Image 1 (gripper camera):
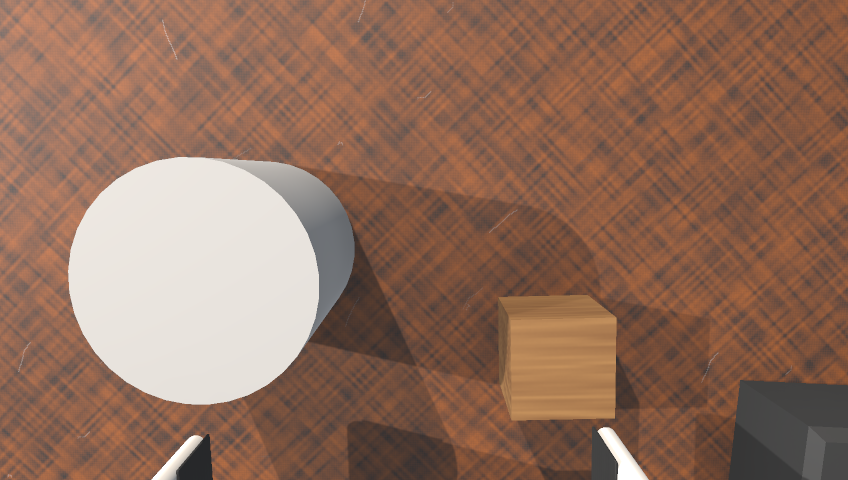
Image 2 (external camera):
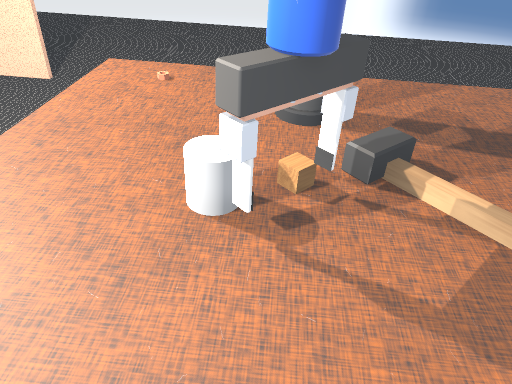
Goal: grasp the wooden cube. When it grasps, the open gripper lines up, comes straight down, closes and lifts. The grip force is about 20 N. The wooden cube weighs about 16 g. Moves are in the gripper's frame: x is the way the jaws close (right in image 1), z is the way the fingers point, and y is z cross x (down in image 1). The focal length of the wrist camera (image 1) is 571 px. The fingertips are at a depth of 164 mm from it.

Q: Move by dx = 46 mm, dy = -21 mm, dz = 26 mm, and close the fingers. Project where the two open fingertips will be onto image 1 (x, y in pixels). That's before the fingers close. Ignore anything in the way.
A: (376, 367) and (709, 360)

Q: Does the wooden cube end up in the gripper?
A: Yes.
